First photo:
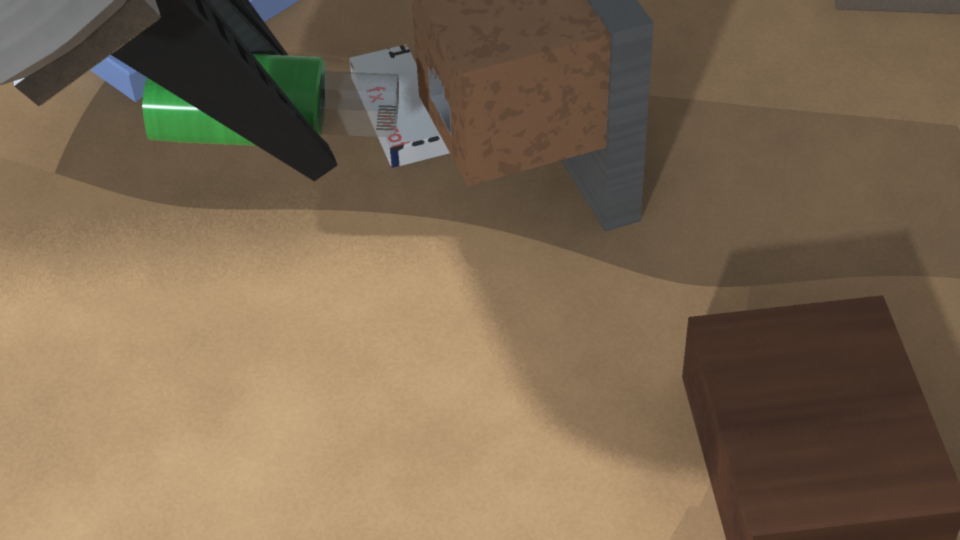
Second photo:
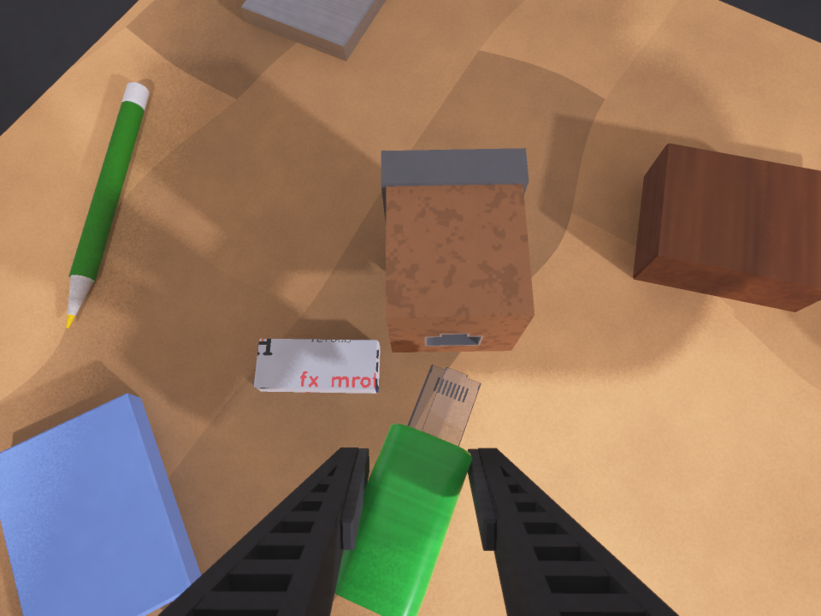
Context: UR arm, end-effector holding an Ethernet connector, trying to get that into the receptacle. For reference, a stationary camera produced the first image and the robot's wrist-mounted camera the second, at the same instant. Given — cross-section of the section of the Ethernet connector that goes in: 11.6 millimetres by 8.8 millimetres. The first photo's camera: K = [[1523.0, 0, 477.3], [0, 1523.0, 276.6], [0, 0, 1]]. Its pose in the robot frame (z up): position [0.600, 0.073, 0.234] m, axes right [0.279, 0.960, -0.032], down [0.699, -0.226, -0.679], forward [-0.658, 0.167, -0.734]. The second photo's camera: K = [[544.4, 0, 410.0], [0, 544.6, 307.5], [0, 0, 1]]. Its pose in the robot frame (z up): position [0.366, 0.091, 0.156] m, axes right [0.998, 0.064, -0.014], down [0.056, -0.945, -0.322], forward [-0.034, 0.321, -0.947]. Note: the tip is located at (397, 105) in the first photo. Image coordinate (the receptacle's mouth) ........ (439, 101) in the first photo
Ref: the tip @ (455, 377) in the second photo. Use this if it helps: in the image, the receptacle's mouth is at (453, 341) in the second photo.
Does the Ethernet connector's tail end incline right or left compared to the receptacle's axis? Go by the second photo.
Left
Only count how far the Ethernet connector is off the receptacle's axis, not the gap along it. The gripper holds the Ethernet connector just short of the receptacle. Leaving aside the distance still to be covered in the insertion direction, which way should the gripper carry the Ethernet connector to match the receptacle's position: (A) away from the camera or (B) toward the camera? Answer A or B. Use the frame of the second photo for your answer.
A
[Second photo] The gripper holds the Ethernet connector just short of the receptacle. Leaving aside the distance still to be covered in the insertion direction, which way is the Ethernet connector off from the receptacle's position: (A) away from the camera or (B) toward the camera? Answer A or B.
B
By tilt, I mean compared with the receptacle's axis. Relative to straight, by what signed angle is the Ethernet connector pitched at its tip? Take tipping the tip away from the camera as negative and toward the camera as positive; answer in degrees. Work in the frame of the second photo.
-5.4°
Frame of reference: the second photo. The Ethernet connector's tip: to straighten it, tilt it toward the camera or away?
Toward, by 5.4°.
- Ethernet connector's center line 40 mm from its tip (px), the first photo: (196, 97)
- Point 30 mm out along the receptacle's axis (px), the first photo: (296, 140)
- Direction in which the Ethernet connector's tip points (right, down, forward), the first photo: [1.00, 0.04, 0.00]
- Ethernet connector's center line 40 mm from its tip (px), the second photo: (387, 559)
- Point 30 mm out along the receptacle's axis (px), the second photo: (458, 475)
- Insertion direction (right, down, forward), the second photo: [-0.01, -0.95, 0.32]
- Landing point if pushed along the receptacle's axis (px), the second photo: (453, 338)
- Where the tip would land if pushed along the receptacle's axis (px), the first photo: (439, 94)
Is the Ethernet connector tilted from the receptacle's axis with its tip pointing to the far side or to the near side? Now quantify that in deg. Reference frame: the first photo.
Near side, 14.7°
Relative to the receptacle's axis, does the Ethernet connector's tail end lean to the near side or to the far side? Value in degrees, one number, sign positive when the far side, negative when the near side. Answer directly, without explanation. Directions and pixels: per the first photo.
14.7
